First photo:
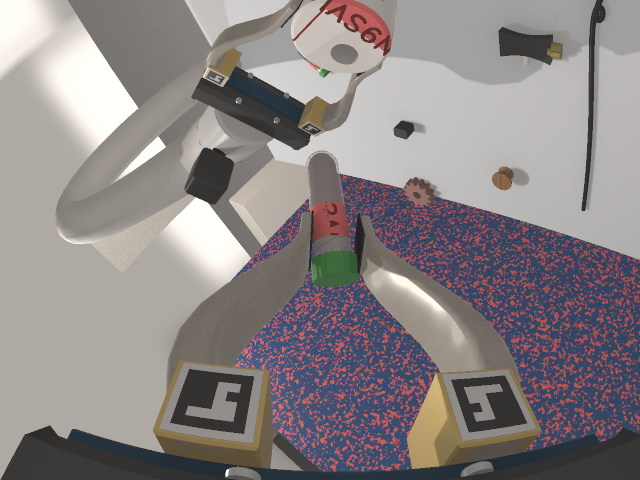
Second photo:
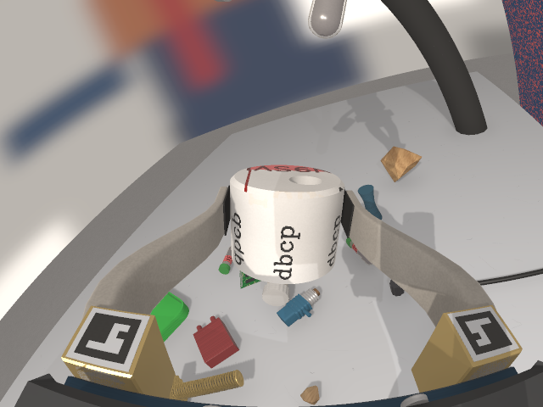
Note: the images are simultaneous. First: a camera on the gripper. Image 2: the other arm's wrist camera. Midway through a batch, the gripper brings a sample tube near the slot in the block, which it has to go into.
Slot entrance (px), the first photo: [344, 54]
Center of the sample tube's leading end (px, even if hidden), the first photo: [320, 154]
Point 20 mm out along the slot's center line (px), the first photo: [337, 79]
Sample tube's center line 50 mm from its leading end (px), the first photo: [333, 257]
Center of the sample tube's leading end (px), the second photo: [322, 35]
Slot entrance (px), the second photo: [305, 180]
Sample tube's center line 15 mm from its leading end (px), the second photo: [328, 8]
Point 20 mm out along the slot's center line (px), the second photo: [308, 135]
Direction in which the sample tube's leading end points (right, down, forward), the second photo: [-0.23, 0.97, 0.07]
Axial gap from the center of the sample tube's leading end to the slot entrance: 63.2 mm
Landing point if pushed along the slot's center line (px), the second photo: [314, 182]
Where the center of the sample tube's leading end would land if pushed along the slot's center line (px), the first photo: [345, 61]

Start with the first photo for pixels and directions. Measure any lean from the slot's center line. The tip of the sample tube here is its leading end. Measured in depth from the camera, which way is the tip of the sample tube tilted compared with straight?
Away from the camera

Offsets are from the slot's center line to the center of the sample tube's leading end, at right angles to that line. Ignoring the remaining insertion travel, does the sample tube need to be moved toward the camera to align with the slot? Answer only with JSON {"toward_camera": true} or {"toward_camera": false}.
{"toward_camera": true}

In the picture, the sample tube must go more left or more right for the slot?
More left

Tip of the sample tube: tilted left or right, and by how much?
Left by 17.4°

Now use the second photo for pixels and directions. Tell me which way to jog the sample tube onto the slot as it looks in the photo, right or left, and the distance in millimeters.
Left, 3.9 millimeters

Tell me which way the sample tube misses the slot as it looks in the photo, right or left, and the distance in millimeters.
Right, 3.9 millimeters

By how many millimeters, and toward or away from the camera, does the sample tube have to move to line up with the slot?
3.1 mm away from the camera.

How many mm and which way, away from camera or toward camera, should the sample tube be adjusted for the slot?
3.1 mm away from the camera.
